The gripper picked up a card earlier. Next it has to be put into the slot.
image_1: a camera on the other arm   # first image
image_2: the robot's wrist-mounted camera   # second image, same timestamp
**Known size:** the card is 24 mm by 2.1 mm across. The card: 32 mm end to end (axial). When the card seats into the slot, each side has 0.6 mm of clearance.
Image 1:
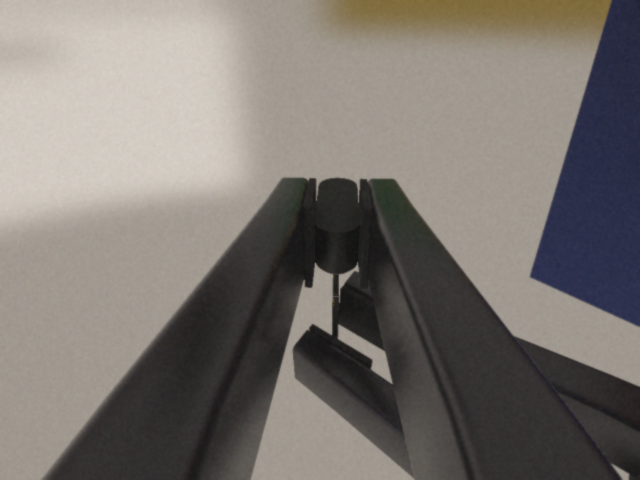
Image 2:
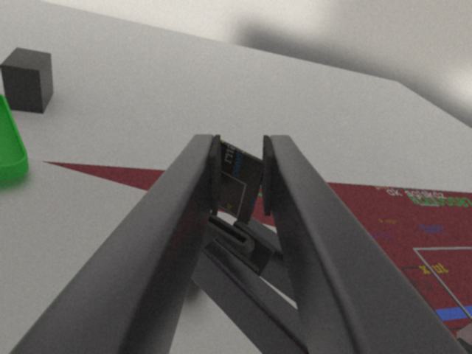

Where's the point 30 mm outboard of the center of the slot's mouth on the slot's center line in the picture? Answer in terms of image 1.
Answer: (335, 314)
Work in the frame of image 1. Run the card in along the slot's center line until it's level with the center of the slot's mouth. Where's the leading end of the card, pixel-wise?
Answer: (336, 245)
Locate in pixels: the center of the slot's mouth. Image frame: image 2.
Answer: (223, 226)
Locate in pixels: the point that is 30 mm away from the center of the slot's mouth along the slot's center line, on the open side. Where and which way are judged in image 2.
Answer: (235, 174)
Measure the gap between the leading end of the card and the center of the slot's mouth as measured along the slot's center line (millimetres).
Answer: 9.6
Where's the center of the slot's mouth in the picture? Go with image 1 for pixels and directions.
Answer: (336, 245)
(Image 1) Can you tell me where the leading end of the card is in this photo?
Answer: (336, 269)
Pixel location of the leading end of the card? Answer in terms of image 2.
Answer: (226, 211)
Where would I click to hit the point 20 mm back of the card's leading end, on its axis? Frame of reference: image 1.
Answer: (335, 313)
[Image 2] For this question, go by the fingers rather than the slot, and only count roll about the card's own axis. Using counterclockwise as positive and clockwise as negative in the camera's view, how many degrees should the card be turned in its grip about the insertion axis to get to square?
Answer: +33°
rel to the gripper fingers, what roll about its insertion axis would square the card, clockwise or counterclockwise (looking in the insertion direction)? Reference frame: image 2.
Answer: counterclockwise
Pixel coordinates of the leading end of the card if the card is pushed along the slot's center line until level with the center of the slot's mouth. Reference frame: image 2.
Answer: (222, 226)
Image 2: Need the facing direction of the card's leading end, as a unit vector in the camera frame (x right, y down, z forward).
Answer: [-0.19, 0.81, 0.55]
